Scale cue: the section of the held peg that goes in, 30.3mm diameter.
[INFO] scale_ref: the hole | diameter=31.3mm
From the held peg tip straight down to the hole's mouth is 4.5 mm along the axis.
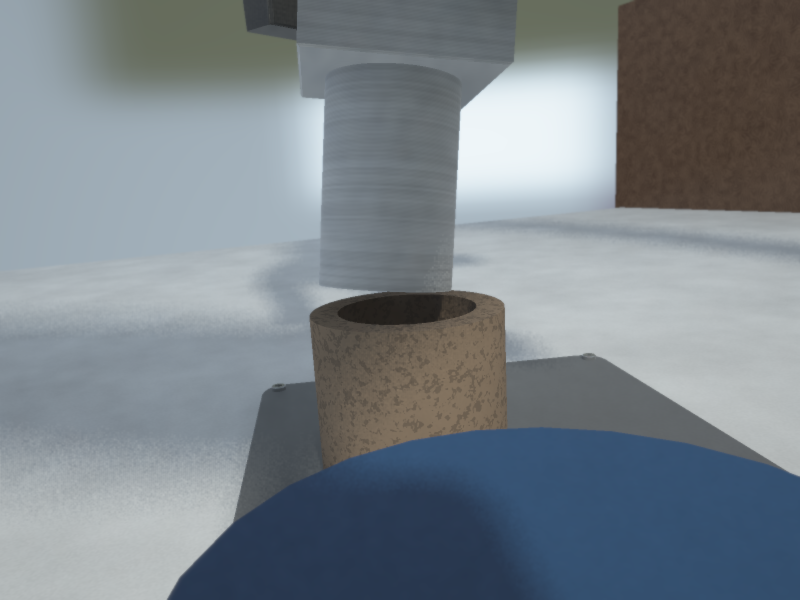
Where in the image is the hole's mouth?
[406, 308]

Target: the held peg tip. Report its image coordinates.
[385, 287]

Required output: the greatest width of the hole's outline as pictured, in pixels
138 px

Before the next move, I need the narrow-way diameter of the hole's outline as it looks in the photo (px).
30 px

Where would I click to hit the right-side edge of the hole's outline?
[475, 303]

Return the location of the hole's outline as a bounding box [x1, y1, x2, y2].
[337, 294, 475, 324]

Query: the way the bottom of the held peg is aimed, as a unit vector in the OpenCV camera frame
[-0.04, 0.99, 0.10]

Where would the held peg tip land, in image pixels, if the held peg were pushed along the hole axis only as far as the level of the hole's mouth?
[386, 306]

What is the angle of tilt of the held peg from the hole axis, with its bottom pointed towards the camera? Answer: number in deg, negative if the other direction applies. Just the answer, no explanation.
+7

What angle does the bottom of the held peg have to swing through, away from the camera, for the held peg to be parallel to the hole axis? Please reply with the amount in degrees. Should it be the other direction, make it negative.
+7

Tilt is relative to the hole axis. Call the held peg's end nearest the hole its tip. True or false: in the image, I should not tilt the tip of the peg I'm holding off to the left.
True

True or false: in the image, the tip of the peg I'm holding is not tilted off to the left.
False
